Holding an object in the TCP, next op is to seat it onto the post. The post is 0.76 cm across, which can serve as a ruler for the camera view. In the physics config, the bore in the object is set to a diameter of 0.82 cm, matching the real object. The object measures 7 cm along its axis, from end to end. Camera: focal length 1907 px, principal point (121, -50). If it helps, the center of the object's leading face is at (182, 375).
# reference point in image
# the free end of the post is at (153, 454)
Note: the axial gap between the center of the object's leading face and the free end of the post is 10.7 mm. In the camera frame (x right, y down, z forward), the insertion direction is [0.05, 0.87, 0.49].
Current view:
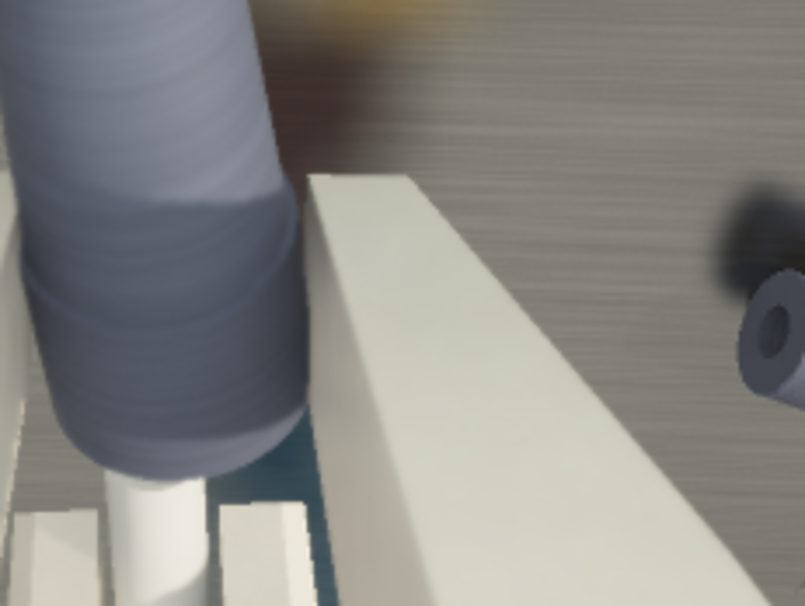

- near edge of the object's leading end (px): (191, 483)
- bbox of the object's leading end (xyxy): [51, 276, 315, 484]
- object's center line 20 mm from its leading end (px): (146, 174)
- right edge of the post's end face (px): (202, 451)
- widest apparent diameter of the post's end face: 99 px
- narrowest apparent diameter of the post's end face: 71 px
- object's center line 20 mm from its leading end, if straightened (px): (171, 149)
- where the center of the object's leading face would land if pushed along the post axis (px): (187, 482)

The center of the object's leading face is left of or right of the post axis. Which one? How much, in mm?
3 mm right

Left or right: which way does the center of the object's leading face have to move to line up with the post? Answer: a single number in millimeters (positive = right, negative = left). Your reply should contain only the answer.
-3

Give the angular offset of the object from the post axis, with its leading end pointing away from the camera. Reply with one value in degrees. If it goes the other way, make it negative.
7

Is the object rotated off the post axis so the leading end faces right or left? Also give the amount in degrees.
5° right

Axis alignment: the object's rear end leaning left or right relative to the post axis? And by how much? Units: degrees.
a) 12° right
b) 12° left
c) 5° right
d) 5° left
d

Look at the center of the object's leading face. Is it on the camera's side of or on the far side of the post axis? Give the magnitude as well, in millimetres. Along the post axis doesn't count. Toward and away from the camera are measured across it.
3 mm to the camera's side
